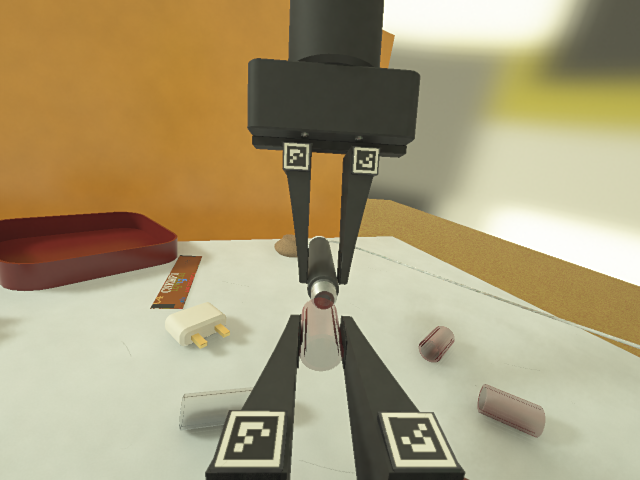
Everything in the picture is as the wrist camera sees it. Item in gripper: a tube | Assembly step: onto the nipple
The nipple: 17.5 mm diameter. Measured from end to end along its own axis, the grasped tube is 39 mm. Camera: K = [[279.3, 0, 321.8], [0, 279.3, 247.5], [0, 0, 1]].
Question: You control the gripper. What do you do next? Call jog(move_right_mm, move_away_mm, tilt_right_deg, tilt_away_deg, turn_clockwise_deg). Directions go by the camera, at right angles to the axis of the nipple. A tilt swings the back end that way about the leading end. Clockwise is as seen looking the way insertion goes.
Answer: jog(3.7, -5.6, 0, 0, 0)
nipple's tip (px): (324, 300)
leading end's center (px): (319, 313)
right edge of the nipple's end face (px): (334, 299)
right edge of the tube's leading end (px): (337, 311)
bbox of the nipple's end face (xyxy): [313, 291, 334, 309]
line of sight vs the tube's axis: 30.9°
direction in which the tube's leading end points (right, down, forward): [-0.04, -0.30, 0.95]
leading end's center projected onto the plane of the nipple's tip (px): (319, 308)
